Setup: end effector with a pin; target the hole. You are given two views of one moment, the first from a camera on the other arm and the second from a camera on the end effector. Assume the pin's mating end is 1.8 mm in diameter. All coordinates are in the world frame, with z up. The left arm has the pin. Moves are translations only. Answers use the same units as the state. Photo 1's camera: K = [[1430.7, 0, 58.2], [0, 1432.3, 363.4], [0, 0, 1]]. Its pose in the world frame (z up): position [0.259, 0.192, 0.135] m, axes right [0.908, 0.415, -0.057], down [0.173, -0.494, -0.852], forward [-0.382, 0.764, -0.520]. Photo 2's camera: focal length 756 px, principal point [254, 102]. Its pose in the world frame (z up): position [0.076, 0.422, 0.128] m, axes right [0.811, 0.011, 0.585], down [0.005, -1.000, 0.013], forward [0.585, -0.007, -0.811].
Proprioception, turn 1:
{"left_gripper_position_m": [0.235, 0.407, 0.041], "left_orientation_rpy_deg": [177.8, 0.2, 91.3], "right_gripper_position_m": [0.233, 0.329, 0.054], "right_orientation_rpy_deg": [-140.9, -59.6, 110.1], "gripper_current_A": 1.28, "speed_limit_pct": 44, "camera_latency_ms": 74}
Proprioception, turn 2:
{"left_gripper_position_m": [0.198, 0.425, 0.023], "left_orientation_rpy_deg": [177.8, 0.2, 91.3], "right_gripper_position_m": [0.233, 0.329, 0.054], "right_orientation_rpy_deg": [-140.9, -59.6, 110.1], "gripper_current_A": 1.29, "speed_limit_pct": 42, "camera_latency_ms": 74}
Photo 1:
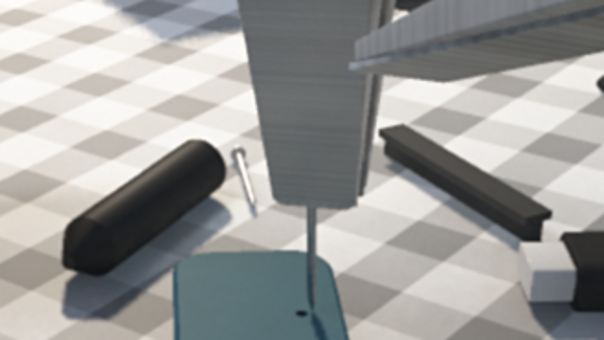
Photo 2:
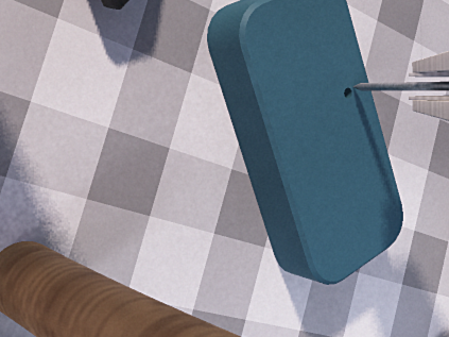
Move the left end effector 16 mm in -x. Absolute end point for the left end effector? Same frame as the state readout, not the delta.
[0.182, 0.425, 0.023]
